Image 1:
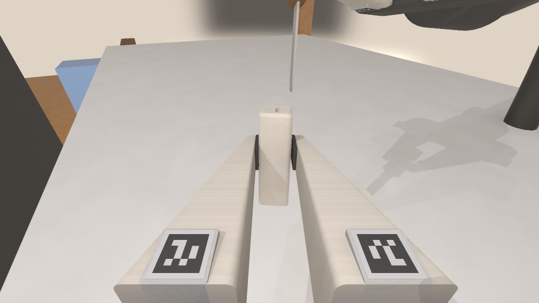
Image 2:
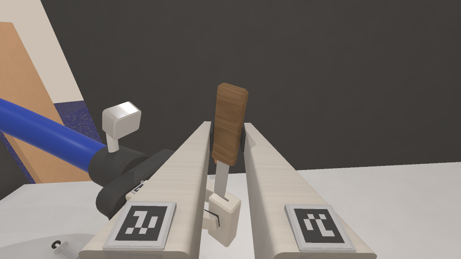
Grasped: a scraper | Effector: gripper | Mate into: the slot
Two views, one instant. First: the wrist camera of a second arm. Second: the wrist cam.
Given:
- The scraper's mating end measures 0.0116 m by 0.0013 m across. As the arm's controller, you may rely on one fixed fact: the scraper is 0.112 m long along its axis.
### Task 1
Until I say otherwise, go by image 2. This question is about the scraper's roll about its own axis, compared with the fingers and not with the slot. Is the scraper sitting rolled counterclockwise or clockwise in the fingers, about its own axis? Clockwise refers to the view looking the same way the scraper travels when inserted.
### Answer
Clockwise
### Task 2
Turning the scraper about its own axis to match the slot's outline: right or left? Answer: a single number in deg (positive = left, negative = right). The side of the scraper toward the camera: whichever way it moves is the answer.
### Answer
7
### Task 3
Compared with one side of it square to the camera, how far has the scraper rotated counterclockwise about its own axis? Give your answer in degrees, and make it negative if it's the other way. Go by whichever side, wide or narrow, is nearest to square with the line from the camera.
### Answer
-25
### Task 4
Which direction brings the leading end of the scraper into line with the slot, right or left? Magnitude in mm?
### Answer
4.7 mm right
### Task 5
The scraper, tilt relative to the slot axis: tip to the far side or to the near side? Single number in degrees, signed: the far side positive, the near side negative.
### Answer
3
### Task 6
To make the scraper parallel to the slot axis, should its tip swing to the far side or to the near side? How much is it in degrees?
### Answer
3° to the near side
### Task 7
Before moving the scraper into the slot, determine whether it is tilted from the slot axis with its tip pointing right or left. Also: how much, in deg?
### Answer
2° left
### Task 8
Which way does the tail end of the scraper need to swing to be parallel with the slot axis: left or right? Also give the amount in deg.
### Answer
2° left
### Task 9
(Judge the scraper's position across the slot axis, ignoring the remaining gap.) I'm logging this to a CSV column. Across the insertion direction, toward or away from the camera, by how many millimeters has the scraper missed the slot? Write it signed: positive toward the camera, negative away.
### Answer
6.5
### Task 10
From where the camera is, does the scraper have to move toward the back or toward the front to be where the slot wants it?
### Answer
back
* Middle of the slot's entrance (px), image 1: (277, 109)
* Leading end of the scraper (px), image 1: (291, 91)
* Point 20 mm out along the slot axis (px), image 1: (278, 76)
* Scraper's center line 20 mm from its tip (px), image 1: (293, 56)
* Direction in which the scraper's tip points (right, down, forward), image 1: [-0.04, 0.95, 0.31]
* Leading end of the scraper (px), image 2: (219, 195)
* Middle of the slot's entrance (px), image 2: (223, 197)
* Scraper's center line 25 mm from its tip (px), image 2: (221, 177)
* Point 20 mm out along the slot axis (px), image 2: (224, 184)
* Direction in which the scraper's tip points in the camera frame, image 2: [-0.11, 0.83, 0.55]
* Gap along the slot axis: 11.1 mm
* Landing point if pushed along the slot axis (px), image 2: (218, 202)
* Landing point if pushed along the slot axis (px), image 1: (290, 110)
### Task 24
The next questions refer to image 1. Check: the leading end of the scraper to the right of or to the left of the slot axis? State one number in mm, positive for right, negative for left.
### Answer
8.0
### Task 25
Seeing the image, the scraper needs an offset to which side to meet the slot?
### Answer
The left
